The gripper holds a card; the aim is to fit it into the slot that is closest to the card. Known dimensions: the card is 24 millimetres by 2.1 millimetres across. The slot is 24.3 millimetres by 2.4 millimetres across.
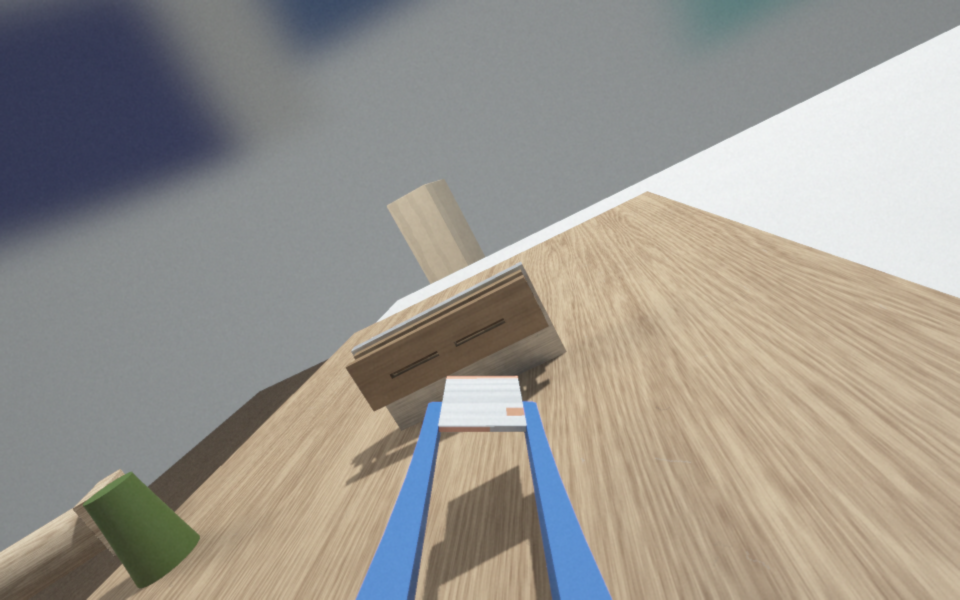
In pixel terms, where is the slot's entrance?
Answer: (479,332)
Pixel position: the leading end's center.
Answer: (482,379)
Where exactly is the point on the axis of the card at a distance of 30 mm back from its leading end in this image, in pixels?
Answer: (482,425)
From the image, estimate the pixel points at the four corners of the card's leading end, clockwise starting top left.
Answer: (447,376), (517,375), (517,381), (447,382)
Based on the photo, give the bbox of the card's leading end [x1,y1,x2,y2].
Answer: [447, 375, 517, 382]
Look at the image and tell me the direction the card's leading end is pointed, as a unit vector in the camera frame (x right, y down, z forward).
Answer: [0.00, -0.25, 0.97]
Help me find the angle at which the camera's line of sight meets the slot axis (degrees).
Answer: 18.9°
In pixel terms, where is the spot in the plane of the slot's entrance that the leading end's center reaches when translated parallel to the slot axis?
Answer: (481,336)
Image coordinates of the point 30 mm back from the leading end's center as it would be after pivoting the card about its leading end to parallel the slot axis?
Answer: (482,425)
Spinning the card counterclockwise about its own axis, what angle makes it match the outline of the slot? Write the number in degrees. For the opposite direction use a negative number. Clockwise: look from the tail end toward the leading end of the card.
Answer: 27.3
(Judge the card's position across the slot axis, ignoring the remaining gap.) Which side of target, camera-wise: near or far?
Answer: Far.
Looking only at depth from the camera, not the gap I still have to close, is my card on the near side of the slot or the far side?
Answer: It's on the far side.
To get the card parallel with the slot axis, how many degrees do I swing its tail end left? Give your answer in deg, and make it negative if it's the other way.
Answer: 0.0
